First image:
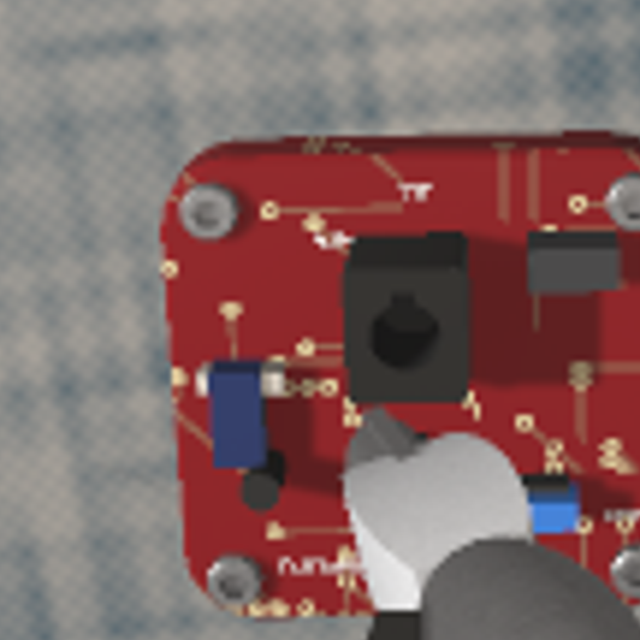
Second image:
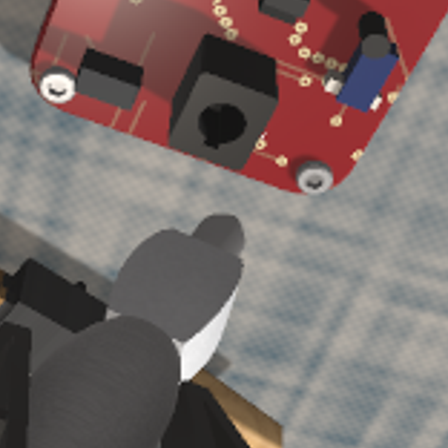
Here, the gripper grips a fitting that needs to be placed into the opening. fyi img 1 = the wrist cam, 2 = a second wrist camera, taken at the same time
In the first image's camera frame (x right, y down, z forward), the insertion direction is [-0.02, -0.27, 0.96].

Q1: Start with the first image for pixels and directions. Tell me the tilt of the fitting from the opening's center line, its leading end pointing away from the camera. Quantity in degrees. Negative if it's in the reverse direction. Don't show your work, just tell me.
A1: 4
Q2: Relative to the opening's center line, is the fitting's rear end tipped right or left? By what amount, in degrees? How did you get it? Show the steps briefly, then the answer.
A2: Leading end at (373, 440)
30 mm back along its center line: (485, 593)
If it were straight, that would be at (342, 608)
The difference has a component of 138.4 px right
At about 13.28 px/mm, that's 138.4 / 13.28 = 10.4 mm
Its rear end leans asin(10.4 / 30) = 20° that way, so its leading end points left
So: right, 20°
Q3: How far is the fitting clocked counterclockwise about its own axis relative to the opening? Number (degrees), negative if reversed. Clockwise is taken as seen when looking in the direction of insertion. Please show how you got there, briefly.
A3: Across its leading end, its midline runs from (353, 447) to (392, 433)
Matched to the opening, that would run from (353, 443) to (393, 436)
So it's rolled about 10° counterclockwise
So: 10
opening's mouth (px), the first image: (405, 337)
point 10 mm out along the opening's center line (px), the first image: (399, 375)
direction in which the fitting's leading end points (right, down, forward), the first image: [-0.37, -0.25, 0.89]
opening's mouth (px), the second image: (222, 123)
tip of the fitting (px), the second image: (229, 226)
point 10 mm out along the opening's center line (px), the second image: (220, 163)
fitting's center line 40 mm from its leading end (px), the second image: (99, 403)
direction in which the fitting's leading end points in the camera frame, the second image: [0.43, -0.48, 0.76]
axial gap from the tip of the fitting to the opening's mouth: 23.7 mm
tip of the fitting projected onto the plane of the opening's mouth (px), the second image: (232, 124)
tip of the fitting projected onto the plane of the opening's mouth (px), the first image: (391, 341)
